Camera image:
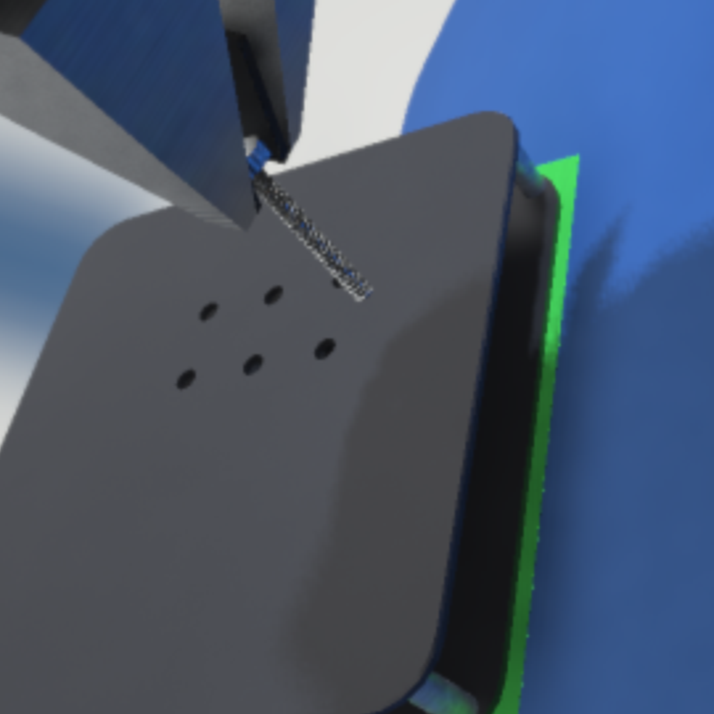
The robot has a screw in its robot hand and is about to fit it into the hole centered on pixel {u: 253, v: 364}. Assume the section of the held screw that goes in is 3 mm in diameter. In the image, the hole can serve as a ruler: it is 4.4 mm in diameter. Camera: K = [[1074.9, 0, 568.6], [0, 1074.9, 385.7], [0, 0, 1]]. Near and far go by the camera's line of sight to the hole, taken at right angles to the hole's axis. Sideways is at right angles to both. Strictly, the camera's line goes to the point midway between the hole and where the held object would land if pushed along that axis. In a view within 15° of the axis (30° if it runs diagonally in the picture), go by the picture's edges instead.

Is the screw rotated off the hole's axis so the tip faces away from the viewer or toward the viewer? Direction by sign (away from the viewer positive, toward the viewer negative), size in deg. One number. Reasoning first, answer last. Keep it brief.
If it were straight, the screw would be seen about 53° from end-on
It's seen about 62° from end-on
Its rear end leans 62 - 53 = 9° away from the viewer, so its tip points toward the viewer
Answer: -9
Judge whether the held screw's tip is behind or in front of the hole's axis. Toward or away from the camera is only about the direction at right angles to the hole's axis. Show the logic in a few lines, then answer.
Tip at (364, 294), hole at (253, 364)
Gap along the axis ≈ 18.7 mm
Pushed straight in, it lands at (430, 363)
Its miss has a component of 126.5 px toward the viewer
Scale that way ≈ 3.8 px/mm
Offset = 126.5 / 3.8 = 33.3 mm
Answer: In front
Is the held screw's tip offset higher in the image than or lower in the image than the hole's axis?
Higher
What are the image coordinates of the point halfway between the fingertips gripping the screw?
(256, 181)
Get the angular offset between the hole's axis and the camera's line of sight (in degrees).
54 degrees
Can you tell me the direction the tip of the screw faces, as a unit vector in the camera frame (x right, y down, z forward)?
[0.49, 0.61, 0.62]
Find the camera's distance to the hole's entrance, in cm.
19.7 cm
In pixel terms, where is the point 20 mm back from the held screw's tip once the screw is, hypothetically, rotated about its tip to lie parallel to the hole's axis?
(279, 205)
